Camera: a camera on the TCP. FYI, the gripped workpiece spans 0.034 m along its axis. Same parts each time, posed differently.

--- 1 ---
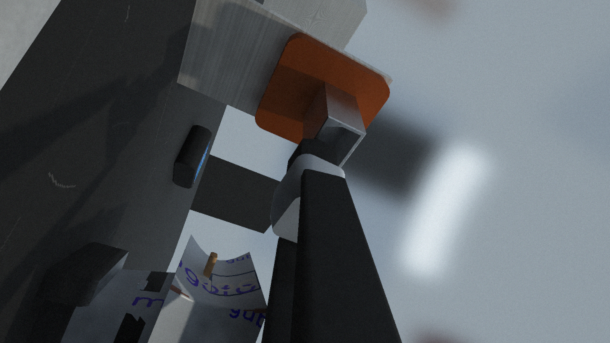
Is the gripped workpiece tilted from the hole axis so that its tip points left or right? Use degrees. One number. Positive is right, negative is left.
2
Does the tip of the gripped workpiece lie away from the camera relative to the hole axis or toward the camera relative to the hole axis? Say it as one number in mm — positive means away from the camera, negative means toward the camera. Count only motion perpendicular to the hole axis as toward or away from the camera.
3.3
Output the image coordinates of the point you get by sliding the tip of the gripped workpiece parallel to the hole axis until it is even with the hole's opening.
(309, 155)

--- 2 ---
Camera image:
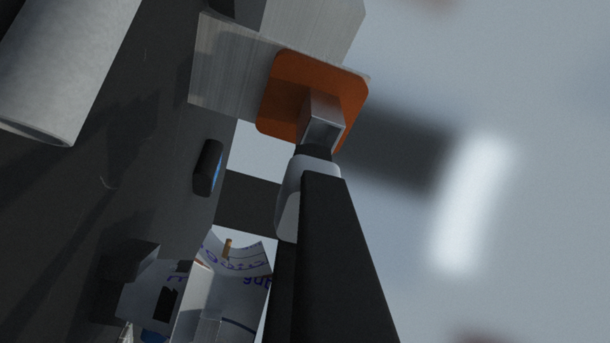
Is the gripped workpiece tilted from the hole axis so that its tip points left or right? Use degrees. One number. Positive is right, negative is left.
1
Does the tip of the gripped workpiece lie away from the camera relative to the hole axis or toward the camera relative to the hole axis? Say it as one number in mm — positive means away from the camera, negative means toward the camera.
-2.3
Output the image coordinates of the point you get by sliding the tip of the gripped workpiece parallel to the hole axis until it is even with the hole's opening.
(307, 137)

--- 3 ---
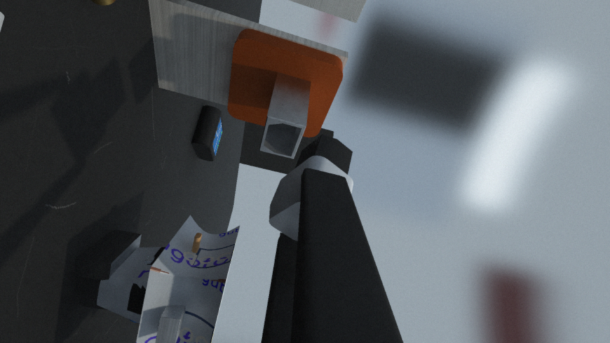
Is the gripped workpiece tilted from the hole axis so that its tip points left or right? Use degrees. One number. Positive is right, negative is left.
11
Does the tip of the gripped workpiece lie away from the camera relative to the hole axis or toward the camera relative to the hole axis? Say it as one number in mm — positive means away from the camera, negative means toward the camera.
-8.3
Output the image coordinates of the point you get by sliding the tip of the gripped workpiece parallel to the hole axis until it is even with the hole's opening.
(325, 130)

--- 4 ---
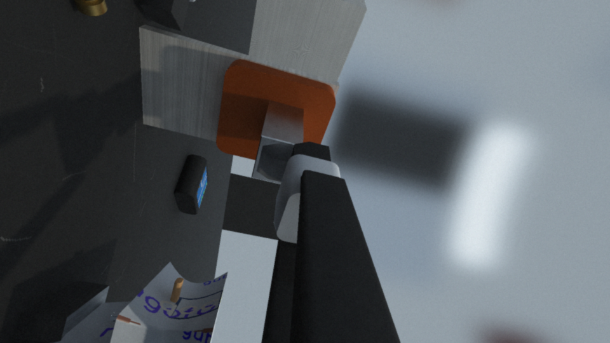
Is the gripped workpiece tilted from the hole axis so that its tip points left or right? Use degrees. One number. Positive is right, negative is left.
0
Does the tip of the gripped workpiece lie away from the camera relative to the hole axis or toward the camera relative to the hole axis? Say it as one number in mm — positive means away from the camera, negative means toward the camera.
-2.4
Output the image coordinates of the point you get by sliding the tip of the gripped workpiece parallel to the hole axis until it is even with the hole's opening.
(306, 160)

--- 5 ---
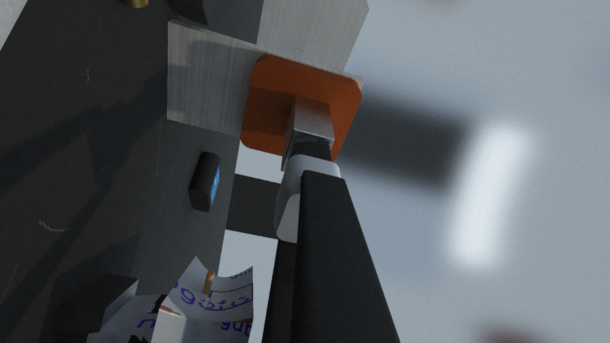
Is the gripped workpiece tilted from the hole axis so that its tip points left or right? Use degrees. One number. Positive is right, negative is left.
0
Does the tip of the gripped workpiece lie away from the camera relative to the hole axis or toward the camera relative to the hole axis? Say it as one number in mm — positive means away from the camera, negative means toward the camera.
0.0
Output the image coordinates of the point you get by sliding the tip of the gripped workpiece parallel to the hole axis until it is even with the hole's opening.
(306, 156)

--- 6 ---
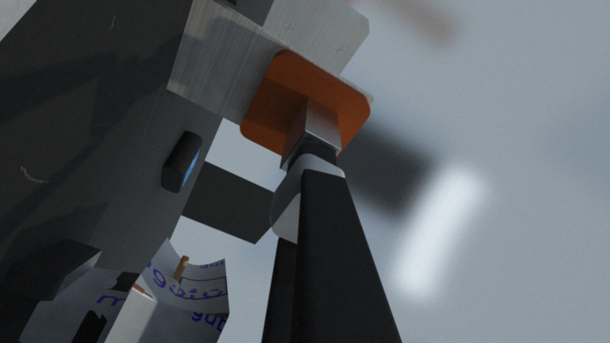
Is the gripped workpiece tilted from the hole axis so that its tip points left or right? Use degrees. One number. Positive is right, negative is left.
0
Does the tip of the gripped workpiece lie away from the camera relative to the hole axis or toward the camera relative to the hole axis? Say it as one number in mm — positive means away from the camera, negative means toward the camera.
0.1
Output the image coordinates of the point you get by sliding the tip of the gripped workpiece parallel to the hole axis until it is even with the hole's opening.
(309, 159)

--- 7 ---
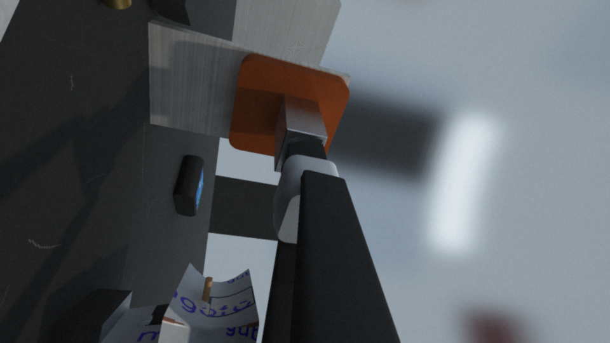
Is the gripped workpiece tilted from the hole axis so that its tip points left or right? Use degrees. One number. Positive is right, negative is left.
0
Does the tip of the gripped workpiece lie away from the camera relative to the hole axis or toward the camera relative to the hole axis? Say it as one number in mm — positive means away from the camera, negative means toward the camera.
0.0
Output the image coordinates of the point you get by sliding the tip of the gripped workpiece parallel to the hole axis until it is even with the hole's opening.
(300, 155)
